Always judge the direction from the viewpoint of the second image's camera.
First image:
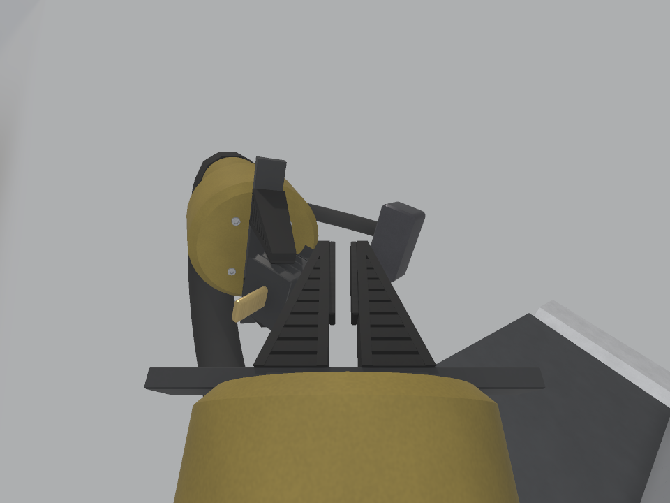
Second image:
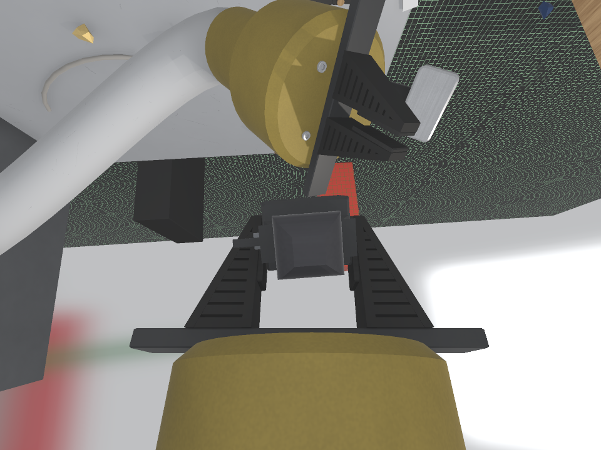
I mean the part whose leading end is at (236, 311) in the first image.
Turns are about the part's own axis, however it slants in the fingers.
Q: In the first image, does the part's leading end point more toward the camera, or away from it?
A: Toward
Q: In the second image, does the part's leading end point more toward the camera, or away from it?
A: Away
